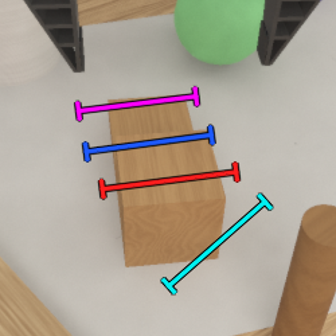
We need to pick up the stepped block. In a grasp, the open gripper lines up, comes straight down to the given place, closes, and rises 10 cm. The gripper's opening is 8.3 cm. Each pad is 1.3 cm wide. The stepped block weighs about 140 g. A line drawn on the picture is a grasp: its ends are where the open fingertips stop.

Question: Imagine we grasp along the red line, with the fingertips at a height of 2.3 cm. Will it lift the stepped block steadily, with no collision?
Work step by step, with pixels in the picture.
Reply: Open fingertips: [102, 189] and [236, 171]
Way in: clear.
The fingers overlap it by 3.0 cm from their tips.
Width at the pads: 5.5 cm
Once gripped, the pads press on it head-on.
Weight: about 140 g
Center of mass: [162, 179], 0.4 cm horizontally from the middle of where it's gripped
The pads can hold that.
Answer: Yes
